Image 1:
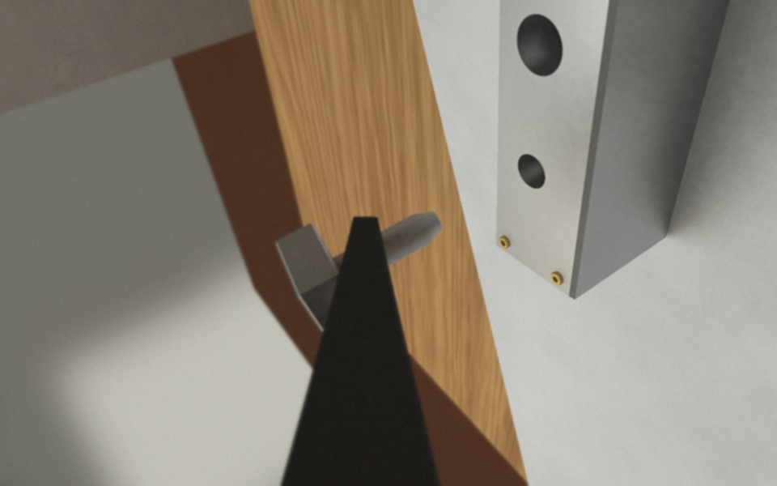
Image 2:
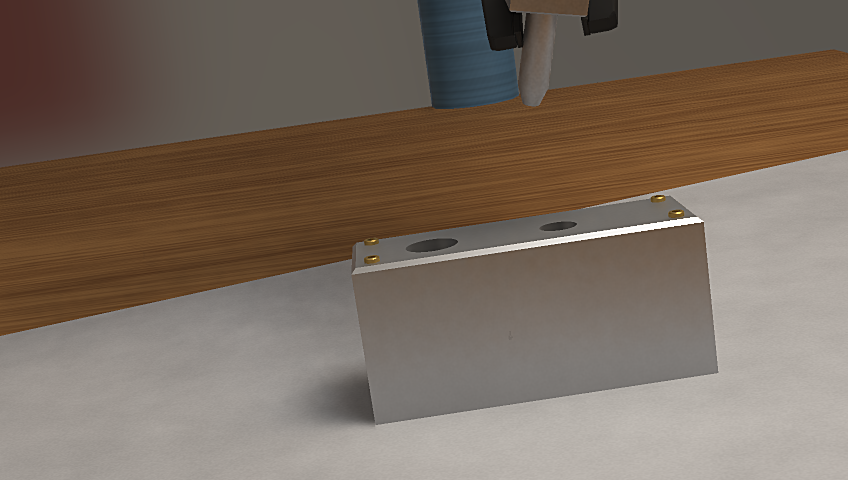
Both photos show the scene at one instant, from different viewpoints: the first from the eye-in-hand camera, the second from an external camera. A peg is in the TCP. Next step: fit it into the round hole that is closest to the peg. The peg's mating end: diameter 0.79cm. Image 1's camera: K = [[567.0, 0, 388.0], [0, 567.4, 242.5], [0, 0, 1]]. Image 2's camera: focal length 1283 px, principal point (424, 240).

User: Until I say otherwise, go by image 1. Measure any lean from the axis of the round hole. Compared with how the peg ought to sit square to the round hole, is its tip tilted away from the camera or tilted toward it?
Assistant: Toward it
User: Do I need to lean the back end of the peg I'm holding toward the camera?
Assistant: Yes.
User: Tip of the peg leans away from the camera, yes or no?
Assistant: No
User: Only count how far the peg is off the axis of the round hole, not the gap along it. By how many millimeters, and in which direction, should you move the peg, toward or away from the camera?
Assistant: 3.4 mm away from the camera
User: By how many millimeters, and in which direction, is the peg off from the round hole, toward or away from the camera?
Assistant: 3.4 mm toward the camera
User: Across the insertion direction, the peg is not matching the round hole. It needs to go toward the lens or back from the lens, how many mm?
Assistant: Back from the lens, 3.4 mm.
